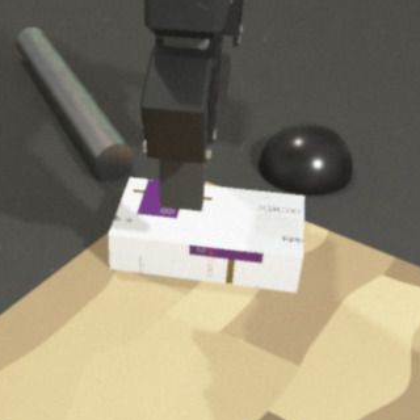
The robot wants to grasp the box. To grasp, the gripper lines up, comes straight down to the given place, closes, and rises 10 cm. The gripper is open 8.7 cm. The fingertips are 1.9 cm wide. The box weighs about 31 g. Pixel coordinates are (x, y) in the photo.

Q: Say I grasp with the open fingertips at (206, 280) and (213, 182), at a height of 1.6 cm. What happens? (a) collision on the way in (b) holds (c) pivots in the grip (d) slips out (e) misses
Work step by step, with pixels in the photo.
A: Way in: clear.
The fingers overlap it by 0.7 cm from their tips.
Width at the pads: 5.4 cm
Once gripped, the pads press on it head-on.
Weight: about 31 g
Center of mass: (208, 231), 0.1 cm horizontally from the middle of where it's gripped
The pads can hold that.
Answer: b
